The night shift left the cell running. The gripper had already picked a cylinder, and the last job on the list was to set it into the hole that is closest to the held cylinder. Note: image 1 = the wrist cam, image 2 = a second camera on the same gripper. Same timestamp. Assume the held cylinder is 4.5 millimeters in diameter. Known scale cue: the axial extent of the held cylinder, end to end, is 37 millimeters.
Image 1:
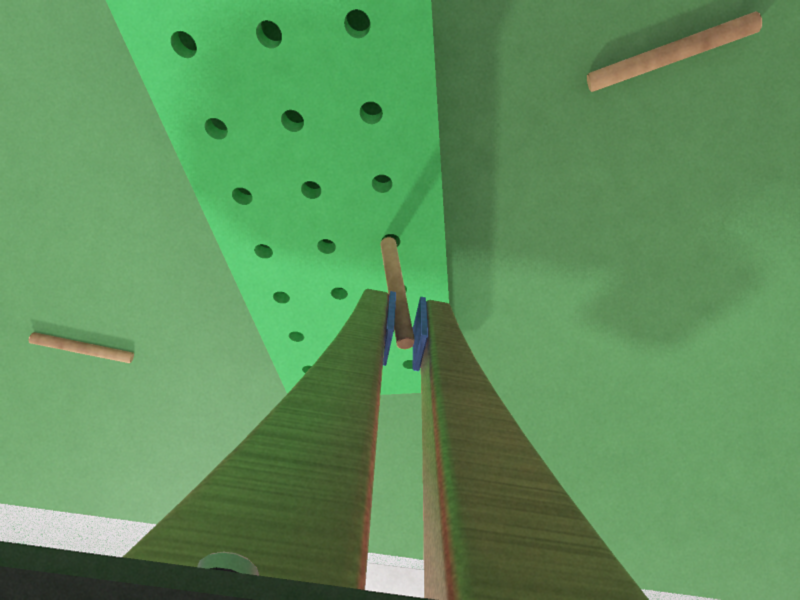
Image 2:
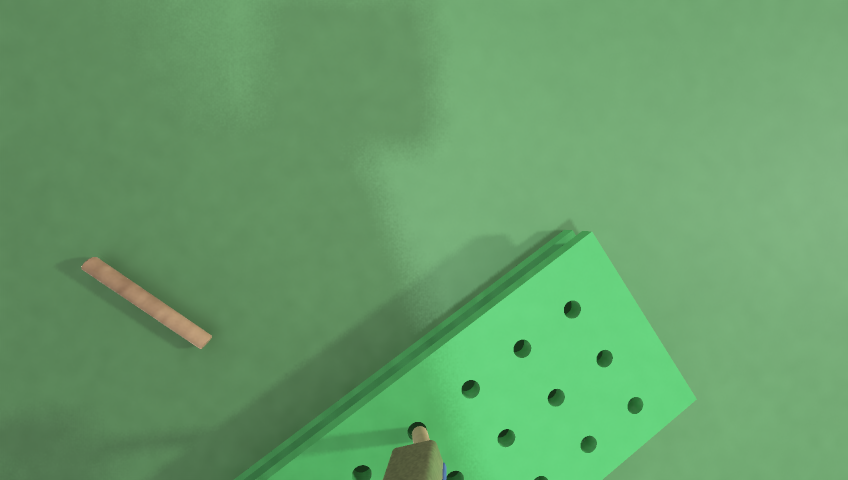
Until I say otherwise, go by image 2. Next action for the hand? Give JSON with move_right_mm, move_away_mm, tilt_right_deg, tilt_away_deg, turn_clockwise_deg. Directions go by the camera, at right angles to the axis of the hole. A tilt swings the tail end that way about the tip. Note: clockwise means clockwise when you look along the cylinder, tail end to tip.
{"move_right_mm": -0.4, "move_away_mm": -0.7, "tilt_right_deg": 0, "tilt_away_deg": 9, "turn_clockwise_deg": 0}
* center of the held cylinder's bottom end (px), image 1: (388, 243)
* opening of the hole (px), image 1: (390, 241)
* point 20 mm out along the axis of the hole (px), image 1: (388, 288)
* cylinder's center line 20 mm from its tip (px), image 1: (396, 292)
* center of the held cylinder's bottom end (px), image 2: (419, 434)
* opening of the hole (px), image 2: (417, 431)
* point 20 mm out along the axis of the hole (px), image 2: (429, 479)
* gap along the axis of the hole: 0.4 mm
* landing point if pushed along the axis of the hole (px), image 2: (419, 433)
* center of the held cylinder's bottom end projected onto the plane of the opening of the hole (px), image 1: (388, 242)
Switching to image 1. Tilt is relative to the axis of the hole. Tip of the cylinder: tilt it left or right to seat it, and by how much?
Right by 9°
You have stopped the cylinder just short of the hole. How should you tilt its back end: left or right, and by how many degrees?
Left, 9°
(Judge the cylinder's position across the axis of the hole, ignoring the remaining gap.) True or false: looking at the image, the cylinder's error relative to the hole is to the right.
False
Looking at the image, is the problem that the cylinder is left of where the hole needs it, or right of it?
It's left of it.
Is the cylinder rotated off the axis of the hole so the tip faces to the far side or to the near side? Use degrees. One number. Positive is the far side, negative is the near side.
-1
